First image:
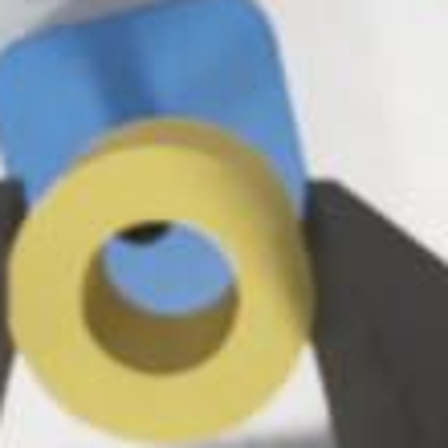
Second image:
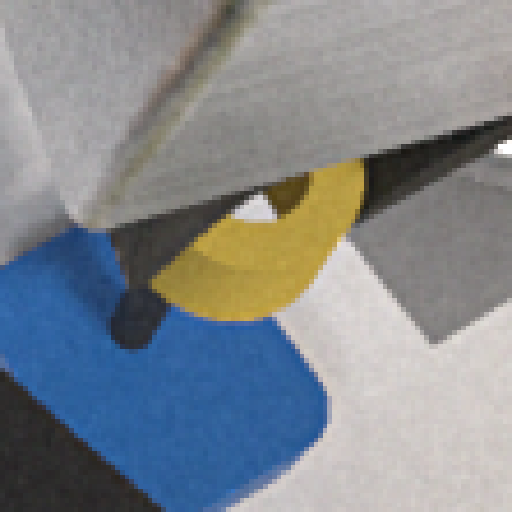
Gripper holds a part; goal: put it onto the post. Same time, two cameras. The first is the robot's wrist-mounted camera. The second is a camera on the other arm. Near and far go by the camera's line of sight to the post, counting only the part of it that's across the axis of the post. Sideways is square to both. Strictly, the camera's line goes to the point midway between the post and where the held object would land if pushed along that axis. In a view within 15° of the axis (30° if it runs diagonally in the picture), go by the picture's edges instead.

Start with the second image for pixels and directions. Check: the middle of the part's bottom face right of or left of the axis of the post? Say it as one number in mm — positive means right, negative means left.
4.8
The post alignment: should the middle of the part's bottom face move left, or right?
left
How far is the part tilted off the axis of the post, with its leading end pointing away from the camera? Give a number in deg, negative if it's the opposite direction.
3
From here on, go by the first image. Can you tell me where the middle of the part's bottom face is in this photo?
[171, 246]
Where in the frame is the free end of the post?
[140, 211]
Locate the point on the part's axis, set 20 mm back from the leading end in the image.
[159, 295]
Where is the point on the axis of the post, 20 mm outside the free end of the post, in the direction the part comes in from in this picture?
[136, 251]
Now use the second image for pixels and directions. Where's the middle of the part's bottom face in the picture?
[224, 227]
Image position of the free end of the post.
[189, 221]
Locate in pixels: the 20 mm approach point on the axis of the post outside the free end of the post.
[221, 162]
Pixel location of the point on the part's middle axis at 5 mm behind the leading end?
[231, 214]
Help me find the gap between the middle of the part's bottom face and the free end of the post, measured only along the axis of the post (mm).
2.9 mm
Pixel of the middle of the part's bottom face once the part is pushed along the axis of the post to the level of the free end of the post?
[220, 235]
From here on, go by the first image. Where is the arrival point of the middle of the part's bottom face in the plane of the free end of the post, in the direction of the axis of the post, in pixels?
[171, 241]
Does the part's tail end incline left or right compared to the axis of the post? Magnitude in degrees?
left, 3°
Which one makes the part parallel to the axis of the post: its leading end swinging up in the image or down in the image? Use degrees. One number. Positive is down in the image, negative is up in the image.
1
